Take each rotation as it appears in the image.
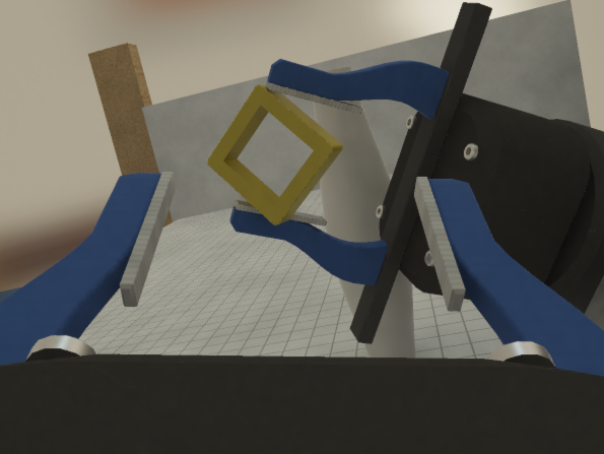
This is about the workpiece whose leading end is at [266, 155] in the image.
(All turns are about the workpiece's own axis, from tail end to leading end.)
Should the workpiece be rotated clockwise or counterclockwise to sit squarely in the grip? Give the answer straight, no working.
counterclockwise
